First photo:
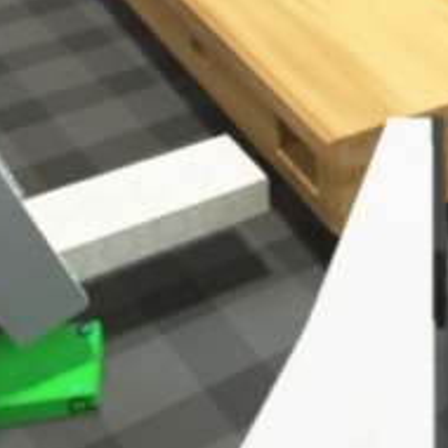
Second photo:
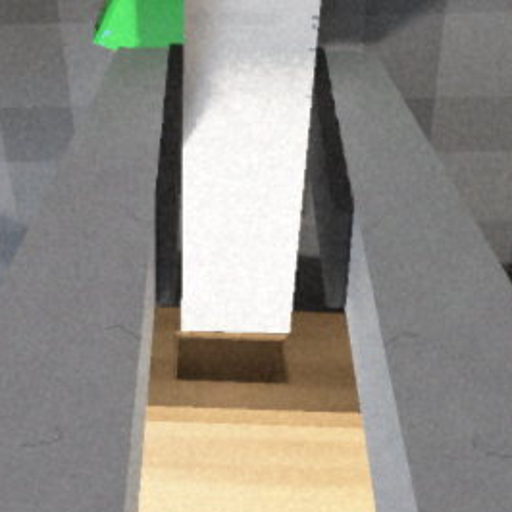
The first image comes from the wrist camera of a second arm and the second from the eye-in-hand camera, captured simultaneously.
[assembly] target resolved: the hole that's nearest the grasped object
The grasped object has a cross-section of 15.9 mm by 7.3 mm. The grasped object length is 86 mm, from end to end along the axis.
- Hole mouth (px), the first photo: (294, 152)
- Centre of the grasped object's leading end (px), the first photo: (248, 171)
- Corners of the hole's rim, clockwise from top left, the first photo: (273, 114), (314, 155), (316, 192), (276, 149)
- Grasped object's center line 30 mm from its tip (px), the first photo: (89, 227)
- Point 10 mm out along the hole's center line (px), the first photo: (245, 168)
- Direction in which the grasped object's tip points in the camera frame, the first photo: [0.83, -0.31, 0.46]
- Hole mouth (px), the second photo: (231, 357)
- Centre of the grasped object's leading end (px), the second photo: (235, 313)
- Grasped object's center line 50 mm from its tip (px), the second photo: (247, 59)
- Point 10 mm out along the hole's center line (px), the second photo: (235, 316)
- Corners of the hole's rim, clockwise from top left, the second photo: (178, 334), (283, 338), (285, 380), (177, 376)
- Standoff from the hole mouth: 9 mm
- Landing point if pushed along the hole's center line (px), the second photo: (231, 351)
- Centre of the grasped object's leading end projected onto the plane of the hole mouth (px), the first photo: (294, 157)
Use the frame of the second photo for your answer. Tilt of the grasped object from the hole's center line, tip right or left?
Right
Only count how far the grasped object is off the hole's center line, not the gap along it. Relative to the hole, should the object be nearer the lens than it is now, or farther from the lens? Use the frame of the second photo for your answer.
Nearer
